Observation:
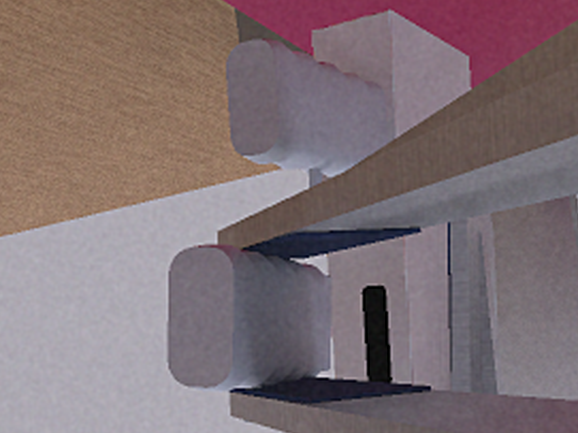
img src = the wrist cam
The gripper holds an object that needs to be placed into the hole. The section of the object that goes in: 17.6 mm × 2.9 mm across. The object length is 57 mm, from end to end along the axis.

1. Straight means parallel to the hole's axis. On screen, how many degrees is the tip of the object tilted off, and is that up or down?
2°, down
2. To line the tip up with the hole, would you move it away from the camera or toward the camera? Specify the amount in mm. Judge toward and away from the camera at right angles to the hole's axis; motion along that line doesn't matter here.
toward, 3 mm
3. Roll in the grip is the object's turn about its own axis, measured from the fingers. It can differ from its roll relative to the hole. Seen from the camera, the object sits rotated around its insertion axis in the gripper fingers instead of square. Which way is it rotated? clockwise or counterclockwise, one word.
clockwise
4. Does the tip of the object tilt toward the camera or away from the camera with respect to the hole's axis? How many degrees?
away, 12°
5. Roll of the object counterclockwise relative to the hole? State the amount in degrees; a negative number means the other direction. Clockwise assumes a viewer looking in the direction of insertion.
-4
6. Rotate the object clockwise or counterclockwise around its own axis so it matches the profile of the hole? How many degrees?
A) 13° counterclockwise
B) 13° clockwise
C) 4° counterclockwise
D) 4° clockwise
C
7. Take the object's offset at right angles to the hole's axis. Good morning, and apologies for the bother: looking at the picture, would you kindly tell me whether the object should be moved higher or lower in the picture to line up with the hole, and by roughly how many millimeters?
Lower, by 3 mm
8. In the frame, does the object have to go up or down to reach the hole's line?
It has to go down in the frame.
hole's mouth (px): [376, 336]
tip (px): [324, 323]
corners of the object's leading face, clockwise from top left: [318, 278], [331, 278], [330, 368], [316, 367]
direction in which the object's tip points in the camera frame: [0.36, -0.01, 0.93]
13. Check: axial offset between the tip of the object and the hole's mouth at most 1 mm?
no
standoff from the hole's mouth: 15 mm
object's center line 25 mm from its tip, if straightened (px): [252, 328]
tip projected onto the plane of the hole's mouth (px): [360, 320]
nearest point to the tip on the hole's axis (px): [341, 339]
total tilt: 12°
